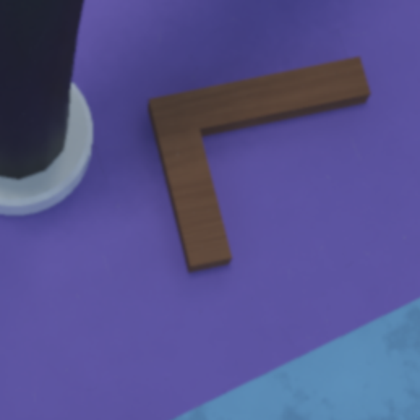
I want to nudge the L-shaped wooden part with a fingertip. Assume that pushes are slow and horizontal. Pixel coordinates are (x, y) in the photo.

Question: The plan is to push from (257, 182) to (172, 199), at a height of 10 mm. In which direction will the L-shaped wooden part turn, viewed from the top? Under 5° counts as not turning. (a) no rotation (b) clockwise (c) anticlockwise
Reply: b
